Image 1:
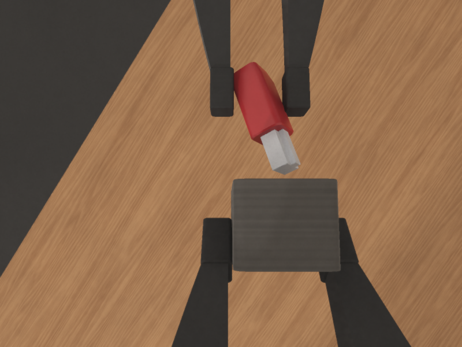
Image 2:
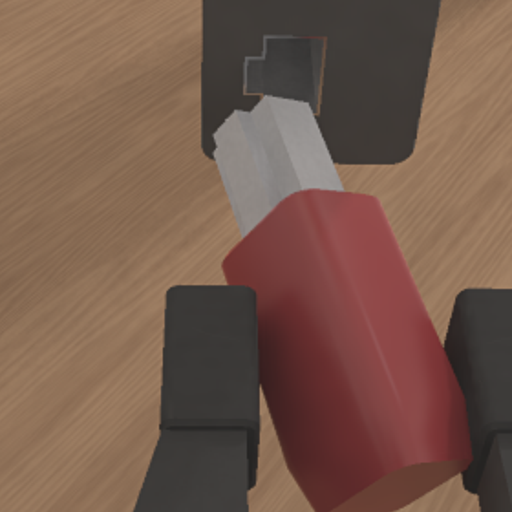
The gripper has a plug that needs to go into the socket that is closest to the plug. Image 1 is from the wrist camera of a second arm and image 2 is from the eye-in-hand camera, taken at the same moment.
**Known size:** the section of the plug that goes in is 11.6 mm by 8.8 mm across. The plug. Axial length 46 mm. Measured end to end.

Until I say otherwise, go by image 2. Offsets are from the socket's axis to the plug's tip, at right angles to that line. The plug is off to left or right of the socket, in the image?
Left
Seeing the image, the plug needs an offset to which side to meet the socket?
The right
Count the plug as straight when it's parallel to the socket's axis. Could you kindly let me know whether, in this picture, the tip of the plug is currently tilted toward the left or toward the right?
The tip is tilted toward the left.
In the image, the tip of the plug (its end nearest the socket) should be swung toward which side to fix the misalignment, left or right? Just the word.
right
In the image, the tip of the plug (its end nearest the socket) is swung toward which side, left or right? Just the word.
left
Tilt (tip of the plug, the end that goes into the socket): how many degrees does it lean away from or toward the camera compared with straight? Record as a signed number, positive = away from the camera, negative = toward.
-15.6°
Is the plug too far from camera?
Yes
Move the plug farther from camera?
No
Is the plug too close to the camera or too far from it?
Too far
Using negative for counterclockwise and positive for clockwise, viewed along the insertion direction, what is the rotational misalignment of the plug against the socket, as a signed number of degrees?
+30.8°
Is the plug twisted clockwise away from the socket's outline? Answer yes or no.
Yes
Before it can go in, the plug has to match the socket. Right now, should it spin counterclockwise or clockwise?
counterclockwise
